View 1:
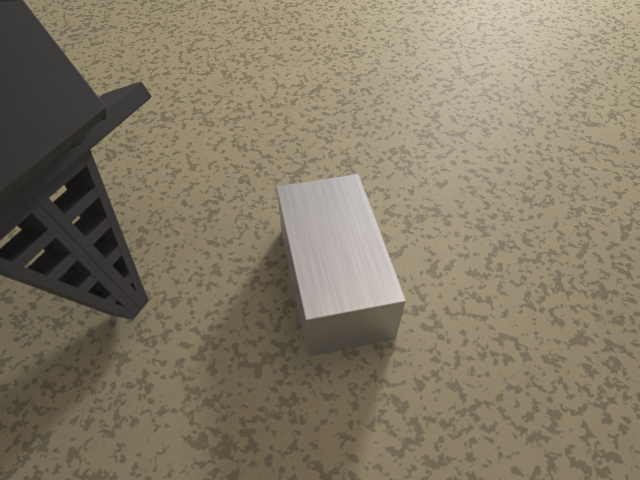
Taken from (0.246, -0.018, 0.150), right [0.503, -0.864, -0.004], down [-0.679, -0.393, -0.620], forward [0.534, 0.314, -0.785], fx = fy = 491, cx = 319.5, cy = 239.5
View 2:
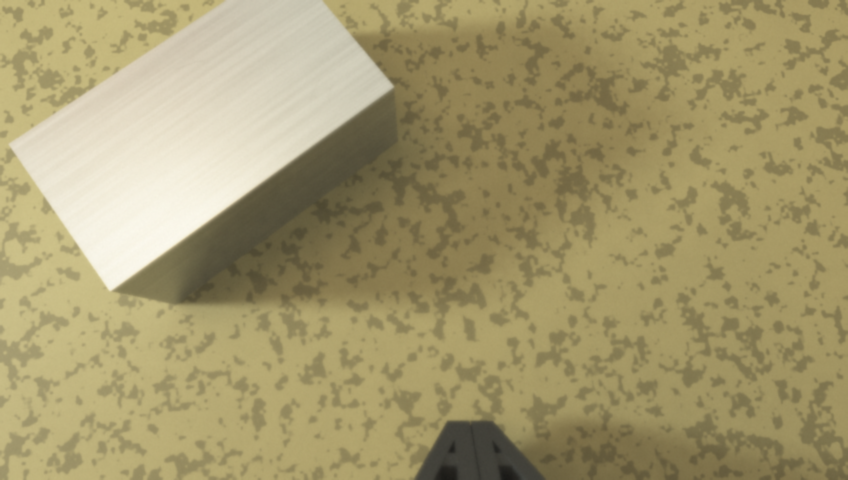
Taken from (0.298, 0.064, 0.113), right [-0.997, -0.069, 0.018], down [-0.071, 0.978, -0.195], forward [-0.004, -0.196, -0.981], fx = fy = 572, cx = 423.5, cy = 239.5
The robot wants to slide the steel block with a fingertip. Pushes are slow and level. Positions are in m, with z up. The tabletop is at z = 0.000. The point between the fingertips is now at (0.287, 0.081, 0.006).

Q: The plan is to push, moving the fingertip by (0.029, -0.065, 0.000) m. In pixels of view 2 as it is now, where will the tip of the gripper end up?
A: (340, 104)

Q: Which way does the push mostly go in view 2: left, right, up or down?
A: up

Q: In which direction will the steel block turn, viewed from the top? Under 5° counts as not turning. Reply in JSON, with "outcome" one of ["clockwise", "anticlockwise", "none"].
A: {"outcome": "anticlockwise"}
